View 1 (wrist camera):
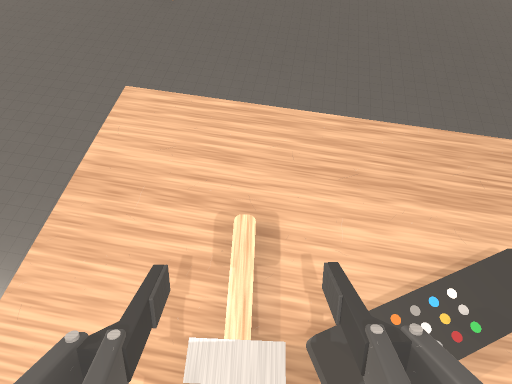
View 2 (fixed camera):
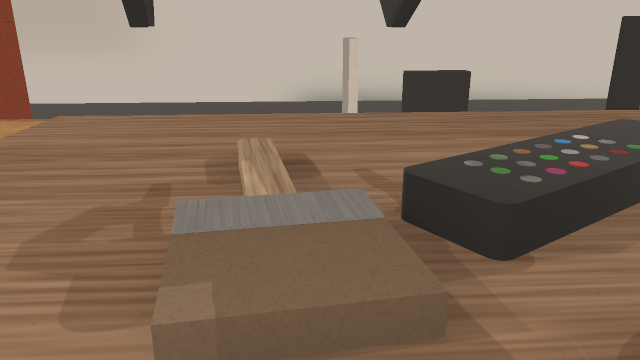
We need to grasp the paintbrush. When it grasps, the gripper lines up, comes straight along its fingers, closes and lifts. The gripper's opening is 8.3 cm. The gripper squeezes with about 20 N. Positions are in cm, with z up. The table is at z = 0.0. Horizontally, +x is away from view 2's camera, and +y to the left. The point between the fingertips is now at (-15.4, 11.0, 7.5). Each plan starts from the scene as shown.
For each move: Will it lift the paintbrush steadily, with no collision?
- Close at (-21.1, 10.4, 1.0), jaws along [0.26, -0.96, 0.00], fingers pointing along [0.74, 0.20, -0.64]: Yes.
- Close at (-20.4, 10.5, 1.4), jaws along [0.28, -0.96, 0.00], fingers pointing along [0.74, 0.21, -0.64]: Yes.
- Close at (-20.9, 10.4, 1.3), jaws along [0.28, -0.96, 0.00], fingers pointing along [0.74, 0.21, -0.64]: Yes.
